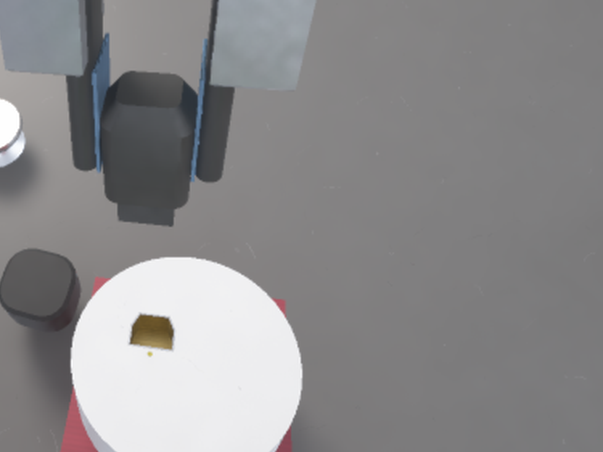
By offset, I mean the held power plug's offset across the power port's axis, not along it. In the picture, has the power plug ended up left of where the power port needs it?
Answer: Yes
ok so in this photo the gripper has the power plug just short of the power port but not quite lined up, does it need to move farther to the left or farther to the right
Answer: farther to the right
